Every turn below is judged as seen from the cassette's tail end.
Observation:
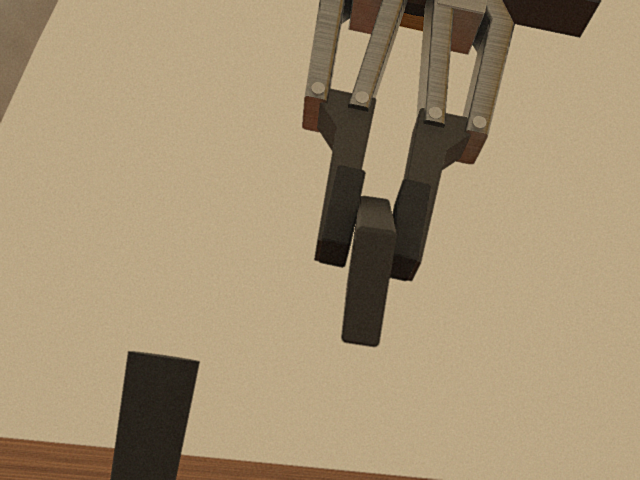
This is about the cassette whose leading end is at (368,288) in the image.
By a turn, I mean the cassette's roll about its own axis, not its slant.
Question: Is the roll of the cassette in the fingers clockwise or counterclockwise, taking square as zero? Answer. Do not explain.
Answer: Clockwise

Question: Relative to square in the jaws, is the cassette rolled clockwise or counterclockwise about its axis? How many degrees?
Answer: 3.9° clockwise
